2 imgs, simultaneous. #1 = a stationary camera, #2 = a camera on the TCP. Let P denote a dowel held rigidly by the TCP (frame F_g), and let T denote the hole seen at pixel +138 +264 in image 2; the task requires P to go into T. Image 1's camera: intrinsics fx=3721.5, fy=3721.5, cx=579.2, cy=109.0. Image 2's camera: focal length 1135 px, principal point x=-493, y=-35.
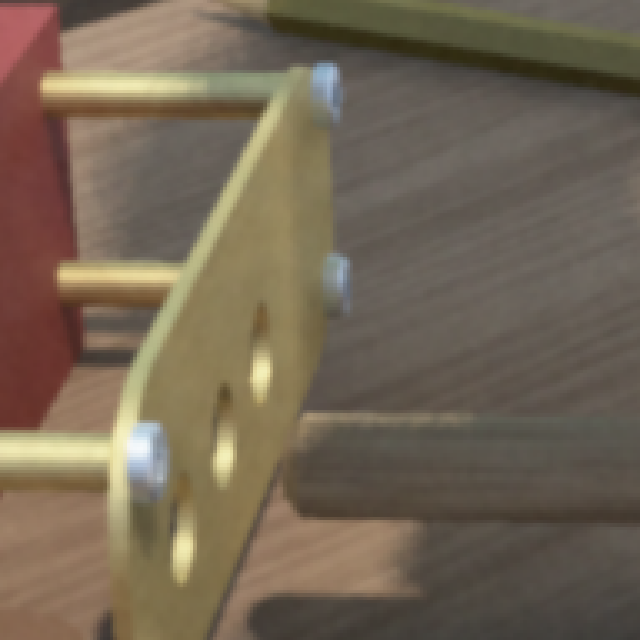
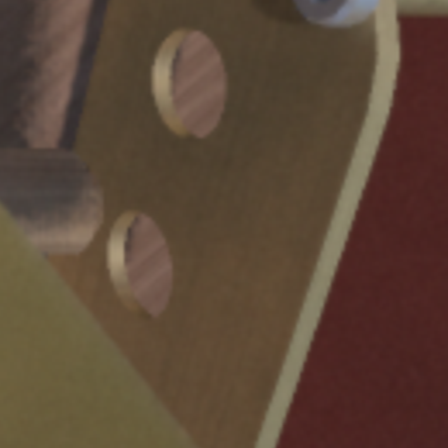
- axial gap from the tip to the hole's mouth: 7.4 mm
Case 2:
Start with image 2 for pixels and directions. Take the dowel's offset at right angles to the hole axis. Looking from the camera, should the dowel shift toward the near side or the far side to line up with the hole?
Far side
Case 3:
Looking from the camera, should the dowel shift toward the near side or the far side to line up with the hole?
Far side
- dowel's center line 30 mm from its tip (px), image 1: x=612, y=470
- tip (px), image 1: x=288, y=465
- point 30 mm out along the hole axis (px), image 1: x=540, y=440
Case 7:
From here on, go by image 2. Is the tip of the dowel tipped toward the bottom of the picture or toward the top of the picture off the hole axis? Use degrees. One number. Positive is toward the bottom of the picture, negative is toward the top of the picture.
0
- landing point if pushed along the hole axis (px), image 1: x=208, y=464
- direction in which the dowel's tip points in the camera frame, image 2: [1.00, 0.02, 0.06]
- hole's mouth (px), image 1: x=223, y=435
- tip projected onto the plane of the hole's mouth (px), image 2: x=159, y=201
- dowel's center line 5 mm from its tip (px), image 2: x=31, y=200
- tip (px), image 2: x=83, y=201
